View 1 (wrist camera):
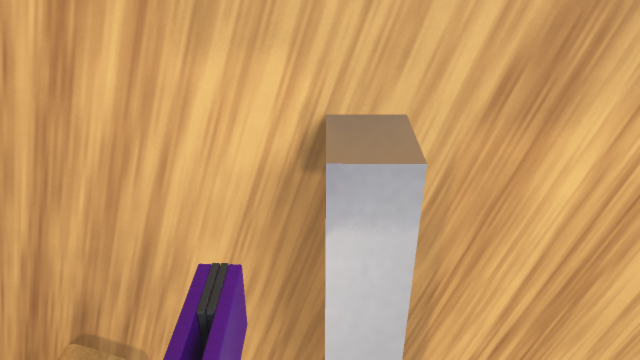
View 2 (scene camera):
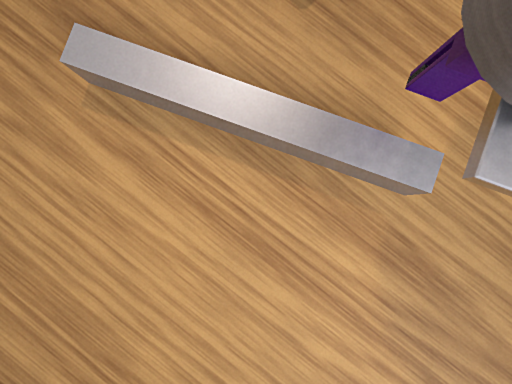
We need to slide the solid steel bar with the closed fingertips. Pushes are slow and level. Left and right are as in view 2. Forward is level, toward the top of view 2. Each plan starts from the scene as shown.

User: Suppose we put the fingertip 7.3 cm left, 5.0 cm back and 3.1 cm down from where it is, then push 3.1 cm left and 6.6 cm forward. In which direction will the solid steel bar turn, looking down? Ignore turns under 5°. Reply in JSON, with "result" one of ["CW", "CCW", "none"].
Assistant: {"result": "none"}

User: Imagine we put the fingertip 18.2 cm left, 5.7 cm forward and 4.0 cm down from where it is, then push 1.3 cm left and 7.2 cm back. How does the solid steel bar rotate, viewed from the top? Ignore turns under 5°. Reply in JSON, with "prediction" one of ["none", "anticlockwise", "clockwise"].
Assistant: {"prediction": "anticlockwise"}

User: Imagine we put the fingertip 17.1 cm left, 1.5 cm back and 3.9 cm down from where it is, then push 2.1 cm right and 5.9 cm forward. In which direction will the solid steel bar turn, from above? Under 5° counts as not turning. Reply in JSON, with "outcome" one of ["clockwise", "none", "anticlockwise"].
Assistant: {"outcome": "clockwise"}
